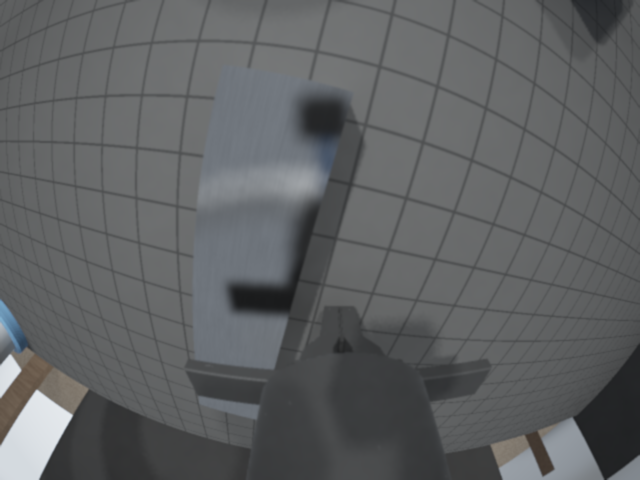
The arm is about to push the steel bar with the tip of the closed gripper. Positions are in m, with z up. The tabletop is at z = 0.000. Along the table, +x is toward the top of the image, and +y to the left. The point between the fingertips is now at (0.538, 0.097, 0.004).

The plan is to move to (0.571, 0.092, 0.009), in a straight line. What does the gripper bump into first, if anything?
Nothing
